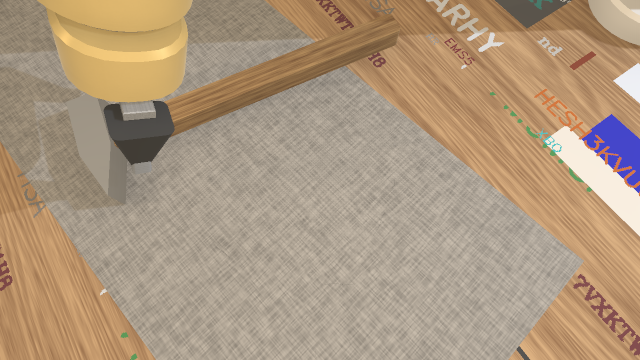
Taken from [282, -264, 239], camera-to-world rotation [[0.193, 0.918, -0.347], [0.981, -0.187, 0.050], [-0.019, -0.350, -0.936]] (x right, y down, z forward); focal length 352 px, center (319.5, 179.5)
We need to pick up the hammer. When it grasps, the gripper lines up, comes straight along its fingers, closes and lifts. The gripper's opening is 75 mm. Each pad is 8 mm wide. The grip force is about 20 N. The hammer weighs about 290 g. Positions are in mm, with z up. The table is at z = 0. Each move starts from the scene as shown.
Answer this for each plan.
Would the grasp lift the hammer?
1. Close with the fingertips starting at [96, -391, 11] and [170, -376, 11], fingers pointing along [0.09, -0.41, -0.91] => Yes.
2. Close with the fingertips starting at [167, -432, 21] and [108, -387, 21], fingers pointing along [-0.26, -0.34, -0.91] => No.
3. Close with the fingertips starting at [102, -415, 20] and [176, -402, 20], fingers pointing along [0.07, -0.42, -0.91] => No.
